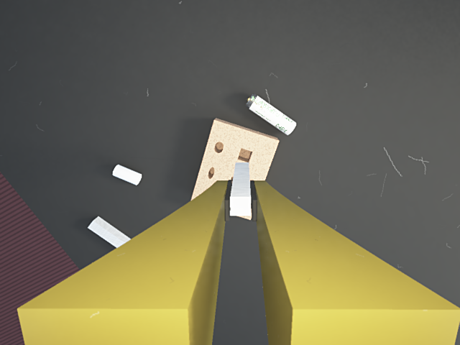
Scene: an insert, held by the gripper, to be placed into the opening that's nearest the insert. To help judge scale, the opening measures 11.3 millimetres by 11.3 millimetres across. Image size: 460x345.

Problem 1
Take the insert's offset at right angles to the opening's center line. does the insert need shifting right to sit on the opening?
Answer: yes
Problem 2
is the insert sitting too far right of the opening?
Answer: no
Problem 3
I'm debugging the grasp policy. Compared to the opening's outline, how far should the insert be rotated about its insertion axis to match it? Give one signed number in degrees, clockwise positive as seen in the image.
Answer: 17.5°
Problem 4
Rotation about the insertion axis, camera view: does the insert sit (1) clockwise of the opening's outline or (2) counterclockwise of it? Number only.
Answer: 2
